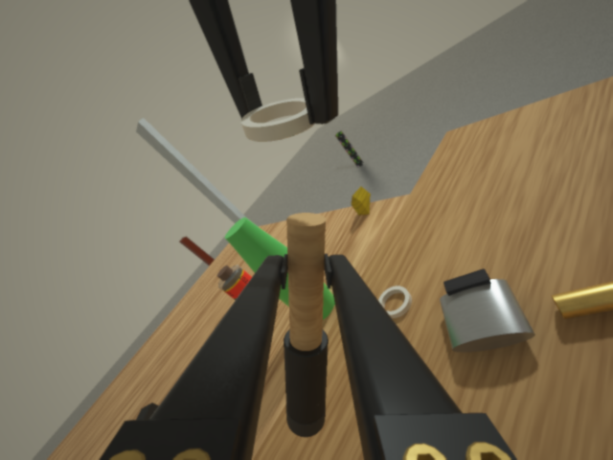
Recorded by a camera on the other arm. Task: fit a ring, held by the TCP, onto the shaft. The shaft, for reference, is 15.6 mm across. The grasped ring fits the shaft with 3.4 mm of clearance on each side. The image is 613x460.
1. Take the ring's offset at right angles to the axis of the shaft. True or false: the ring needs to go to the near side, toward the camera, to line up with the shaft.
True
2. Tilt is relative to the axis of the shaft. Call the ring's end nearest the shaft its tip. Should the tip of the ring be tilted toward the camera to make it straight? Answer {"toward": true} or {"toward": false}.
{"toward": true}
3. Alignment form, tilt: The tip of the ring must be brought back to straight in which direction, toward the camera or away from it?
The tip must be brought back 17° toward the camera.
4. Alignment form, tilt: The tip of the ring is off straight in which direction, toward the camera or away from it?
The tip is off straight by 17° away from the camera.
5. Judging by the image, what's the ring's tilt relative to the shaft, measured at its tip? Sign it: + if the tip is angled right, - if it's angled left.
13°
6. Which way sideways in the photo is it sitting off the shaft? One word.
left
